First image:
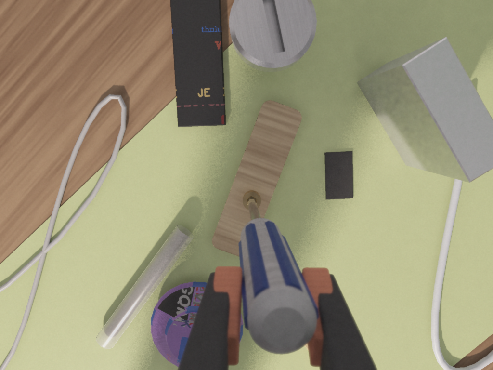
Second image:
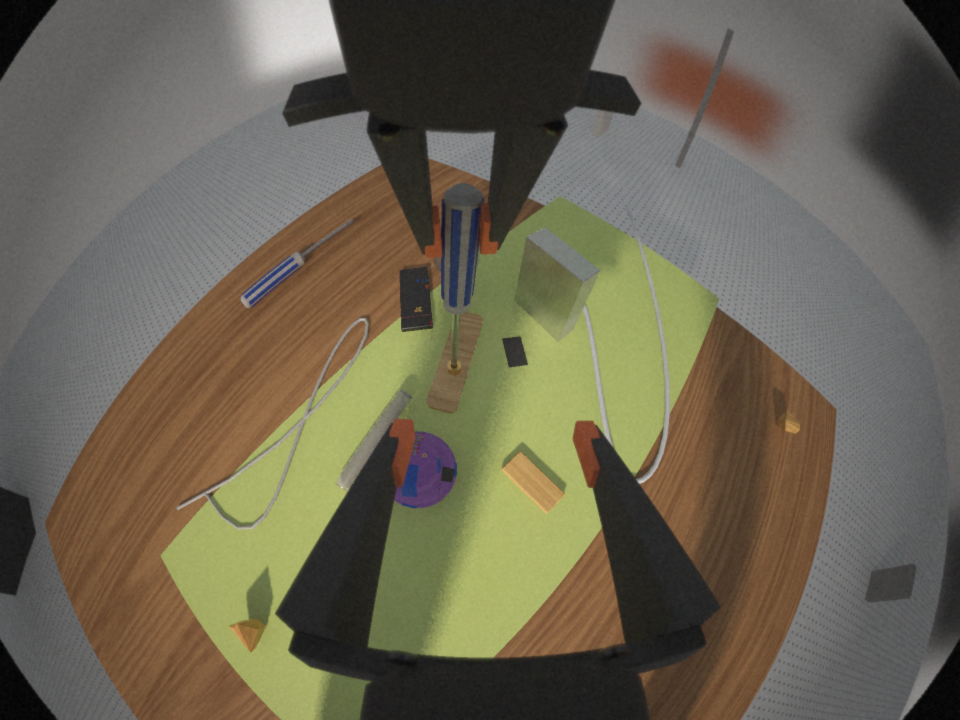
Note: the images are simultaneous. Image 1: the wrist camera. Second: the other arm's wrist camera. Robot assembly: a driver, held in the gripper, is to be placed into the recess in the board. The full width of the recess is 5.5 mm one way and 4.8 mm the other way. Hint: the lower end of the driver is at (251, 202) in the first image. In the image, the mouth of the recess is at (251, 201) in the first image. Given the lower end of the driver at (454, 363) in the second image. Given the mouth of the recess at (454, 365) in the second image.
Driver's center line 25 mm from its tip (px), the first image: (254, 212)
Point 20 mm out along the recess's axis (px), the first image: (252, 208)
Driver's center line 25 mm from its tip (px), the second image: (454, 345)
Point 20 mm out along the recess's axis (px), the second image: (453, 352)
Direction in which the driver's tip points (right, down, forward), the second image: [-0.09, 0.47, 0.88]
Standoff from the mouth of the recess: 4.1 mm
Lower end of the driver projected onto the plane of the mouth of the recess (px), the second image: (454, 365)
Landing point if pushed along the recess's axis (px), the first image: (251, 201)

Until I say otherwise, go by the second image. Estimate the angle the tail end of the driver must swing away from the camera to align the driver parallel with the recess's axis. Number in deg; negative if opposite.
1

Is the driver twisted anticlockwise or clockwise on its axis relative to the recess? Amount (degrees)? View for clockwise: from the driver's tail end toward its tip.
Hard to tell from this view: somewhere between 13 degrees anticlockwise and 41 degrees anticlockwise. A closer look or another angle would help.

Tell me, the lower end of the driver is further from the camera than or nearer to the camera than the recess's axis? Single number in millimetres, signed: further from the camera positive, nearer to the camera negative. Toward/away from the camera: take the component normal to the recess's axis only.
-0.2

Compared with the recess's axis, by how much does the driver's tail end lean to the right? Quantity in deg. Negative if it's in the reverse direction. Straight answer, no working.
3
